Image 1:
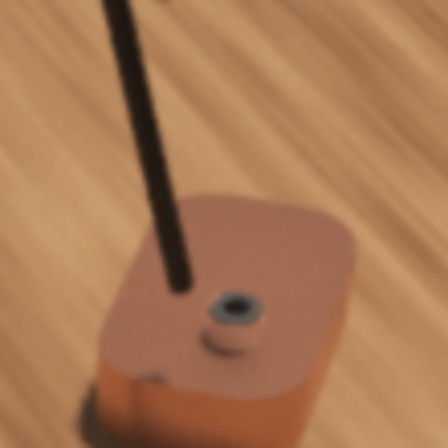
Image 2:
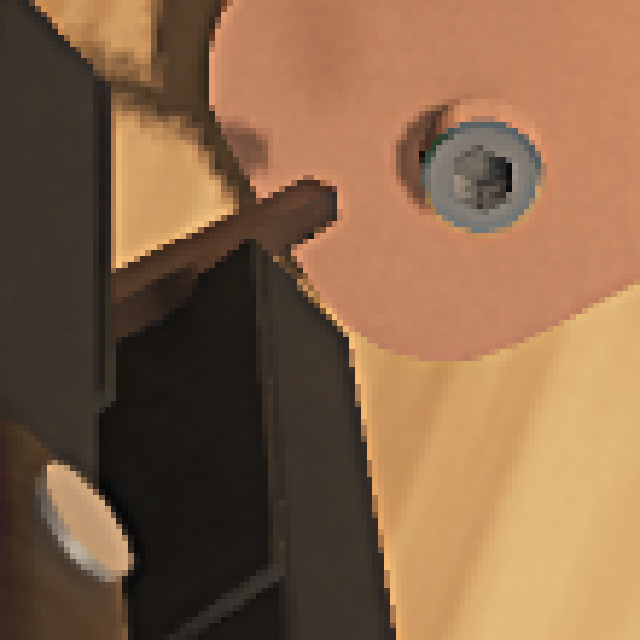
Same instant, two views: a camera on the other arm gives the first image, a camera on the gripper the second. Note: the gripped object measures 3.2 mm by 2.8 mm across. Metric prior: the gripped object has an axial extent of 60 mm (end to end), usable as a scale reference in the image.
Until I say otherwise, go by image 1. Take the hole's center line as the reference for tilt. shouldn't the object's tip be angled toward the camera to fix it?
no
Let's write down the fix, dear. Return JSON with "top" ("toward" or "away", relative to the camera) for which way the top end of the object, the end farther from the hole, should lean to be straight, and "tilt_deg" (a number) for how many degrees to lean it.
{"top": "toward", "tilt_deg": 4}
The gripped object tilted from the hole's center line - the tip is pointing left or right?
Right
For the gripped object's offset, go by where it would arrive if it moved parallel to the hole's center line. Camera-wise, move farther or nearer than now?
Farther
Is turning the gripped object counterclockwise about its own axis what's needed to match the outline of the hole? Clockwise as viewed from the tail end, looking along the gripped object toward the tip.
No
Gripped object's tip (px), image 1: (182, 288)
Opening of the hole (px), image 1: (236, 306)
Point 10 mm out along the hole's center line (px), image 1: (243, 232)
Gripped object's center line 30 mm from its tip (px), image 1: (125, 40)
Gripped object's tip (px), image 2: (312, 205)
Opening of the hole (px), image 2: (482, 180)
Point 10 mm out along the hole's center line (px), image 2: (481, 242)
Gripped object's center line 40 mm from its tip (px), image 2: (165, 282)
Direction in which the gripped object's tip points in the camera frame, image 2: [0.21, -0.08, 0.97]
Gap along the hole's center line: 6 mm
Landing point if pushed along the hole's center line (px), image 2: (317, 166)
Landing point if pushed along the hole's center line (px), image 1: (179, 336)
